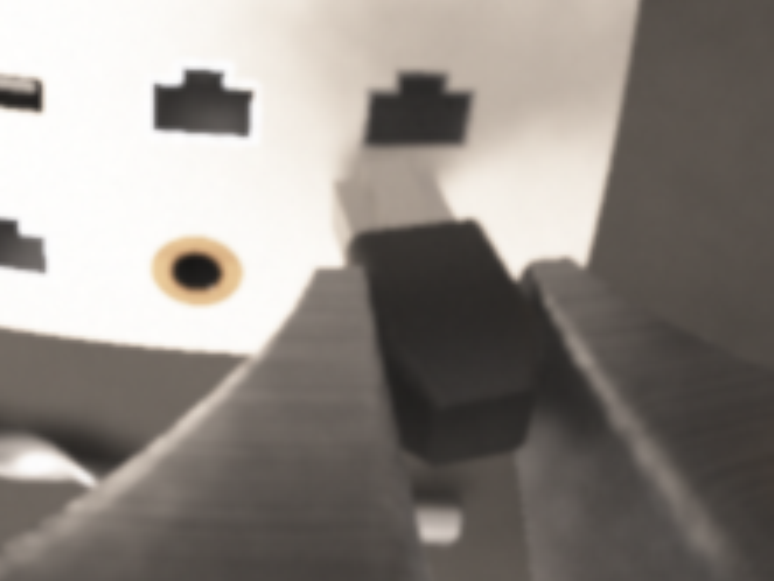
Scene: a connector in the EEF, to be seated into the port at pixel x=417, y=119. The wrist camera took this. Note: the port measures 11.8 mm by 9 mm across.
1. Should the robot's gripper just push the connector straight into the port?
No. Swing the connector's rear end 7 deg left and 2 deg toward the camera, pivoting on its tip. Twist it 4 deg clockwise, as seen from its rear end. Move the connector 6.5 mm right and 8.0 mm toward the camera. Then slide it straight in.
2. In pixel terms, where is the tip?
x=379, y=198
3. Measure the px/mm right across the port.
8.7
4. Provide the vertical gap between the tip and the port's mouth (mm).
2.1 mm
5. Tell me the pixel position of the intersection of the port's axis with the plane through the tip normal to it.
x=420, y=126
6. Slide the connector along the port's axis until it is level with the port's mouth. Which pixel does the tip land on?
x=378, y=189
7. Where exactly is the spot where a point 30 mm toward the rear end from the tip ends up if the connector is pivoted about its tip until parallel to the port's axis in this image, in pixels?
x=412, y=366
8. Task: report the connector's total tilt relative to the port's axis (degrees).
7 deg
